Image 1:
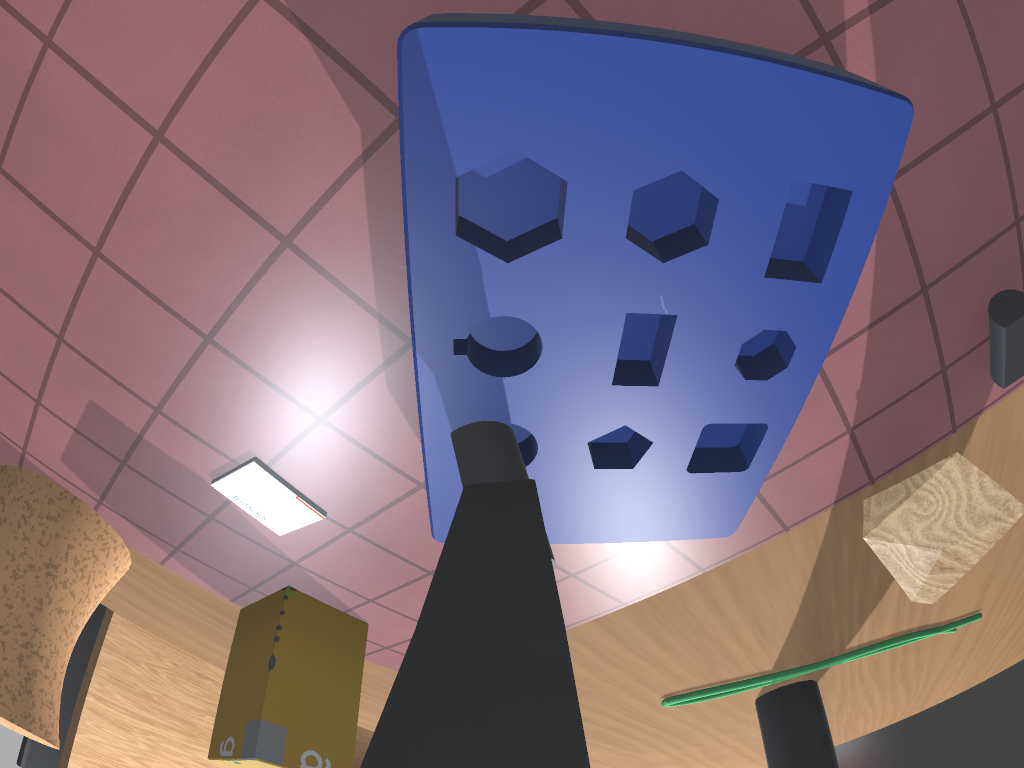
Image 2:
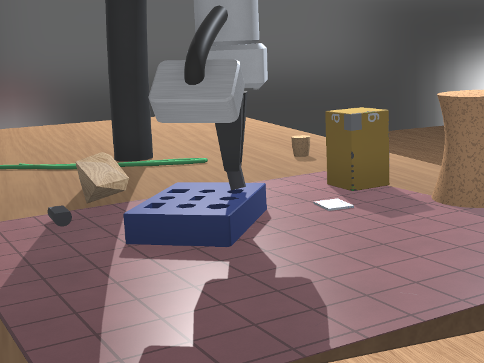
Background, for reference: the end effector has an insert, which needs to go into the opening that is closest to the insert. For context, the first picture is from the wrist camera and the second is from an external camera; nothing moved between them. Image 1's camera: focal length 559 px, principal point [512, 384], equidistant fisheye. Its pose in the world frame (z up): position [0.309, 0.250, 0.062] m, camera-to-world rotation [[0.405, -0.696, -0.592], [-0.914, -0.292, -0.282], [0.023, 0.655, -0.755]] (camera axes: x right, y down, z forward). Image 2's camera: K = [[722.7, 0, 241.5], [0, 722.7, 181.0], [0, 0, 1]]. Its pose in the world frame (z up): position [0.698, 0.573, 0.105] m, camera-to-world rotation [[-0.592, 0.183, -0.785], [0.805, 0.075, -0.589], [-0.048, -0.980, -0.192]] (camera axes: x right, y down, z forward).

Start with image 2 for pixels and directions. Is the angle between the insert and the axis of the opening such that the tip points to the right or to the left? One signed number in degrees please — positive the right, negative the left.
+11
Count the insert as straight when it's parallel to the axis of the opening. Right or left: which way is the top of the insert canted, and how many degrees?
Left, 11 degrees
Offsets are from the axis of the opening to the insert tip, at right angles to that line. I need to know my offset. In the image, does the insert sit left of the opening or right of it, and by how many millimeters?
Right of it, 3 mm
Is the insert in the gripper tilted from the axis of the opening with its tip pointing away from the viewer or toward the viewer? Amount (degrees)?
11° toward
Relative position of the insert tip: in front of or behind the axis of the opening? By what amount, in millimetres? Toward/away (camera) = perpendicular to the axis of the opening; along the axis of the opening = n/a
7 mm in front
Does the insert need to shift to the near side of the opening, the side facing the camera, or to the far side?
far
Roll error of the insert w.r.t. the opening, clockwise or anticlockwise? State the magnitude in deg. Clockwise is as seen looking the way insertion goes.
10° anticlockwise
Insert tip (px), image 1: [477, 445]
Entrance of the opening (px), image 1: [499, 449]
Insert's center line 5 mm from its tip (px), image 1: [483, 465]
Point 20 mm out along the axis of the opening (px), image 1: [500, 527]
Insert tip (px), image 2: [240, 188]
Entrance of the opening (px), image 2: [236, 191]
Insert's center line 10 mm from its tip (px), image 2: [237, 176]
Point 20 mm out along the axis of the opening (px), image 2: [235, 167]
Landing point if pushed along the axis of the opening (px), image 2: [240, 192]
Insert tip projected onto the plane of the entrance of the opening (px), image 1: [478, 430]
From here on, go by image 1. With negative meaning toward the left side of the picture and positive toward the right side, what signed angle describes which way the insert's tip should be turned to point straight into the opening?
+13°
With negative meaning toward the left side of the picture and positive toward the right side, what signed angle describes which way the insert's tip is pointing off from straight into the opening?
-13°
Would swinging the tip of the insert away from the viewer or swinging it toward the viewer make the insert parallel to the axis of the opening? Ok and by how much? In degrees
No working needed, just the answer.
8° away
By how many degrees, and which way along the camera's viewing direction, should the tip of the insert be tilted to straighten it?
8° away from the camera
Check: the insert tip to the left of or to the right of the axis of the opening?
Left
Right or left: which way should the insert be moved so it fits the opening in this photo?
right
